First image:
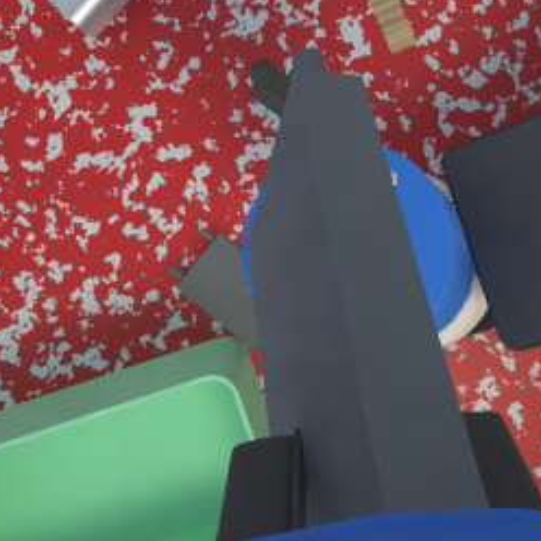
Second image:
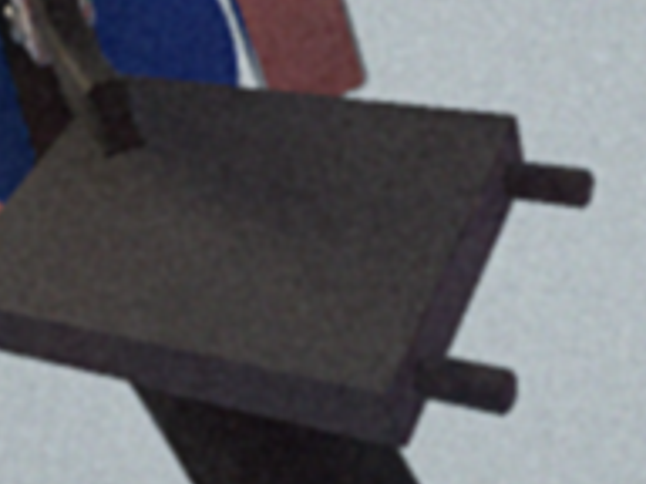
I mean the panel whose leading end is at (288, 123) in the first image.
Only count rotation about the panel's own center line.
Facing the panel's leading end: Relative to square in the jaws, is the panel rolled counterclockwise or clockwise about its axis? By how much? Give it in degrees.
counterclockwise, 19 deg
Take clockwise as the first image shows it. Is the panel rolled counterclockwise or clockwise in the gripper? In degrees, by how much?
clockwise, 19 deg
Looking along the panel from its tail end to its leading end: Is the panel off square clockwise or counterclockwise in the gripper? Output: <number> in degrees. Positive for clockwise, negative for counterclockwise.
19
